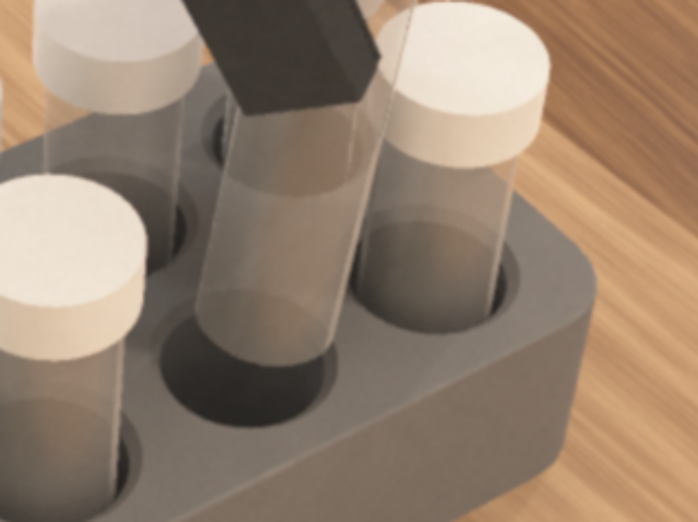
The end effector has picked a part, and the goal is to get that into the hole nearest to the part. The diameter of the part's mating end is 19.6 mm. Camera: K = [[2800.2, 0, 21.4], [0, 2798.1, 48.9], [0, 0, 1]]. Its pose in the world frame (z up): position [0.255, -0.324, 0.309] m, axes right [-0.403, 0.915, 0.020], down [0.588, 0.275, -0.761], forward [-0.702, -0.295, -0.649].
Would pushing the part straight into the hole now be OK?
No. Swing the part's top 5° to the left and 8° nearer to the camera, pivoting on its tip. Shift the part 2.3 mm to the left and 4.3 mm nearer to the camera. Then push it straight in.
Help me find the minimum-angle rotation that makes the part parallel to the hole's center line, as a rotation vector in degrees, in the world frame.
[3, 9, 0]
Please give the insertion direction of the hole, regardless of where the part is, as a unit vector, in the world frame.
[0.00, 0.00, -1.00]
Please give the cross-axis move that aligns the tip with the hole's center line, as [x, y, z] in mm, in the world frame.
[4.7, -1.1, 0.0]
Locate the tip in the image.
(263, 325)
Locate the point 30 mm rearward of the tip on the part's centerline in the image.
(303, 151)
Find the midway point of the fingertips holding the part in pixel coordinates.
(353, 12)
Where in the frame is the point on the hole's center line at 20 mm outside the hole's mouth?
(253, 254)
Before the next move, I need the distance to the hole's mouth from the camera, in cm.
39.2 cm
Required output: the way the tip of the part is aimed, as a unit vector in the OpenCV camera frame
[-0.13, 0.83, 0.55]
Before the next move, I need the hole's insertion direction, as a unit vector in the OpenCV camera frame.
[-0.02, 0.76, 0.65]
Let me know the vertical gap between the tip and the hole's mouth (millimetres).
2.5 mm
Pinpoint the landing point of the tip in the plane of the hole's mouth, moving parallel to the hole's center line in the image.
(261, 337)
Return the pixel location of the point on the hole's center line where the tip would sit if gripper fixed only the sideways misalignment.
(244, 345)
